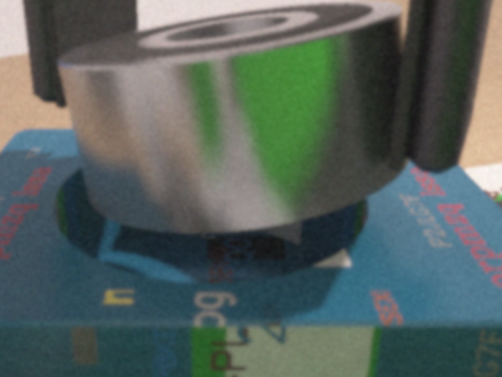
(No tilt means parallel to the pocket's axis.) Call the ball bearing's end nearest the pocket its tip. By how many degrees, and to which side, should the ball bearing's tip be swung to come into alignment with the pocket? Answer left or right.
9 degrees, left
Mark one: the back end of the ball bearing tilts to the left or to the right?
left
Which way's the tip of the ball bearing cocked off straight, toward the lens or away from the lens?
Toward
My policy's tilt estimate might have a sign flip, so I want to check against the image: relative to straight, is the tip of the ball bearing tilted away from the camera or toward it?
The tip is tilted toward the camera.
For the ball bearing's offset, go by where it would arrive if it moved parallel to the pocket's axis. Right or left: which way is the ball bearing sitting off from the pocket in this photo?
right
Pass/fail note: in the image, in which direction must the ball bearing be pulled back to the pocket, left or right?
Left
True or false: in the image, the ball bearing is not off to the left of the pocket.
True
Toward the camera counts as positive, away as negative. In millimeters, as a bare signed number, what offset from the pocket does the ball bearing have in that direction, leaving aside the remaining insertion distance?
0.8
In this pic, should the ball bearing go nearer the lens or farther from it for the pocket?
Farther
